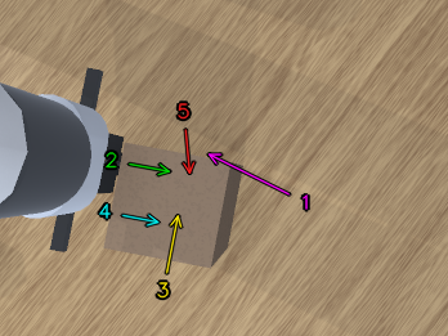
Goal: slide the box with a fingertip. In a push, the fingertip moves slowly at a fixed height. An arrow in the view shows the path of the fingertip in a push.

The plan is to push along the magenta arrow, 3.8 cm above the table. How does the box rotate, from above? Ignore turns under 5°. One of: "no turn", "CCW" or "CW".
CCW
